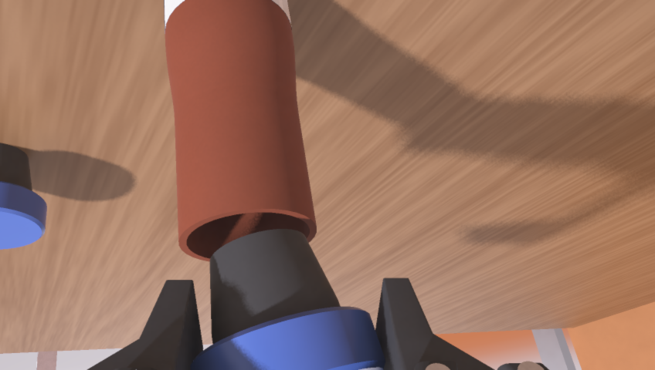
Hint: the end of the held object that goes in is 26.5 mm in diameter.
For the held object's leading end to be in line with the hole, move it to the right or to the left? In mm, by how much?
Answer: 1.8 mm left

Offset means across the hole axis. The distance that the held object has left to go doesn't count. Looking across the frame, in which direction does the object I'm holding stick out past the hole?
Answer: To the right.

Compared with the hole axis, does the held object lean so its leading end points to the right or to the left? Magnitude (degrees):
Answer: 8° left

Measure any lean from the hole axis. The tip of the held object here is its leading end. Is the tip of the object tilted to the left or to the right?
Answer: The tip is tilted to the left.

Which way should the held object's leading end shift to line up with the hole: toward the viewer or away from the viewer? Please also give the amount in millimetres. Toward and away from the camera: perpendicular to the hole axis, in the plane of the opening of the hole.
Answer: 2.4 mm away

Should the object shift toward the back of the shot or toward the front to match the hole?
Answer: Toward the back
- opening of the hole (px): [249, 238]
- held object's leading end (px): [258, 251]
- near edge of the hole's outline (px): [246, 213]
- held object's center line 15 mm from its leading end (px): [276, 317]
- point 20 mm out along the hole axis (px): [258, 327]
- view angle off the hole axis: 68°
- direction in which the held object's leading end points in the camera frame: [-0.29, -0.86, 0.43]
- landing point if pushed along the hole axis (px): [256, 233]
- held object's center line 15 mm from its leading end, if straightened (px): [265, 320]
